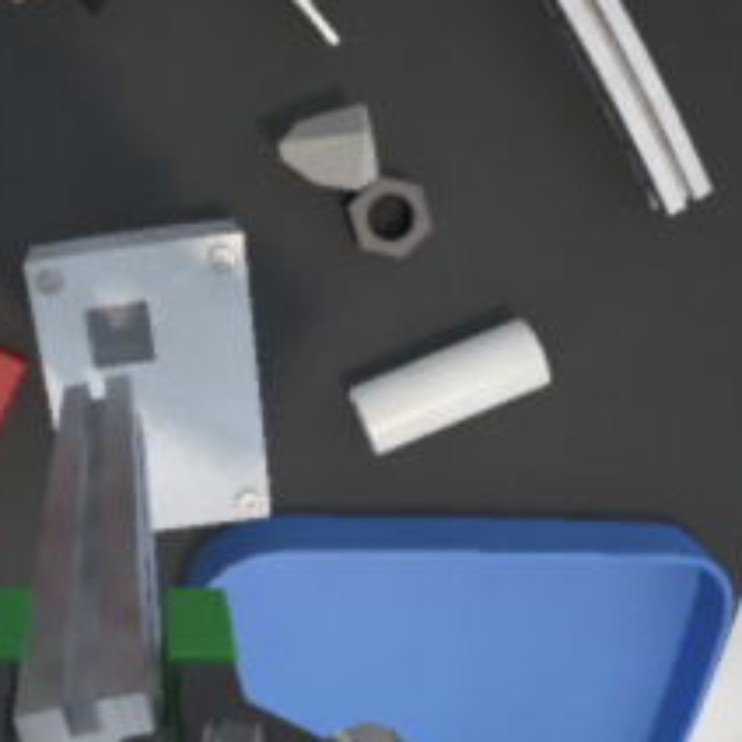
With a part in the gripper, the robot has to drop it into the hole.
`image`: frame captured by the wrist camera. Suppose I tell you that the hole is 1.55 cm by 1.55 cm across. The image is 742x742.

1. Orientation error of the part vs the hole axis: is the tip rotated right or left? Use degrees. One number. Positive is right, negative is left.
0.0

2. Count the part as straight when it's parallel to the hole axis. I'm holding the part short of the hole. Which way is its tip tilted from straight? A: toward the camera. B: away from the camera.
B

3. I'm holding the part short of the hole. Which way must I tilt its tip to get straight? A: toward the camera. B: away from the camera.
A

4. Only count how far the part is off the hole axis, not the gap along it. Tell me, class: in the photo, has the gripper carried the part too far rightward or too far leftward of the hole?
It has carried it too far leftward.

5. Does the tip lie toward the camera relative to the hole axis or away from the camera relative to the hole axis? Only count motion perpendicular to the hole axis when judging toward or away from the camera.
away

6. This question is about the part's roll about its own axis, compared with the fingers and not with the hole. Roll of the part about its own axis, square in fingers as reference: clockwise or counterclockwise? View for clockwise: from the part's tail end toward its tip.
counterclockwise

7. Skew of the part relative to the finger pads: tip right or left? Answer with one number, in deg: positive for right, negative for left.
0.0
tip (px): (104, 411)
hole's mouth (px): (119, 335)
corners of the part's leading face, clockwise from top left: (63, 387), (130, 372), (145, 434), (80, 449)
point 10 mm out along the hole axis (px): (120, 347)

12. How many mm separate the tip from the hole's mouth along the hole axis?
Unclear from this far: probably 7 to 32 mm. A closer look would help.
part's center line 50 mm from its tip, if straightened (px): (102, 508)
